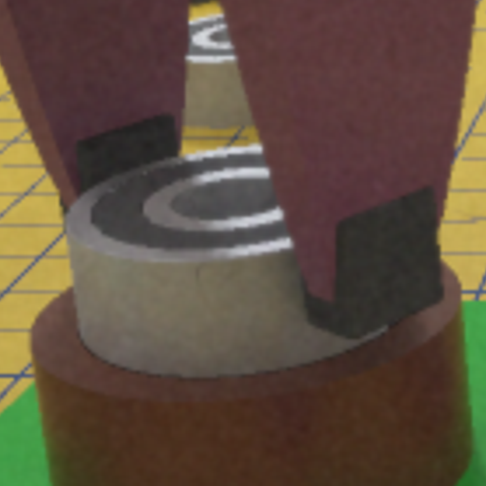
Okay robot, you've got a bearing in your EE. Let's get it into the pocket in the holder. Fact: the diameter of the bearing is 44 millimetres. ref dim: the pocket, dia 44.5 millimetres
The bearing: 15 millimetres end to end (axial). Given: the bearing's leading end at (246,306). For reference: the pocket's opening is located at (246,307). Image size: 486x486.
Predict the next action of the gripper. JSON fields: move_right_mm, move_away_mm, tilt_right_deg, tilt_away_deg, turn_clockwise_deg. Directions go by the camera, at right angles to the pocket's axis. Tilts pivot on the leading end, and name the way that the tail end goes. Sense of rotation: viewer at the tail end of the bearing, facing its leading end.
{"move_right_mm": 0.0, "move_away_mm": 0.0, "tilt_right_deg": 0, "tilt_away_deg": 0, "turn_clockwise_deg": 0}
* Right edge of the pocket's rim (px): (412,286)
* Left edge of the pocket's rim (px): (78,328)
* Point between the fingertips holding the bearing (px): (241,265)
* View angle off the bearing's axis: 68°
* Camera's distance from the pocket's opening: 26.5 cm
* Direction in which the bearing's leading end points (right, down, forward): [0.08, 0.95, 0.29]
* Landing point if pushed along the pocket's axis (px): (246,307)
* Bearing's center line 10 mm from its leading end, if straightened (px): (238,235)
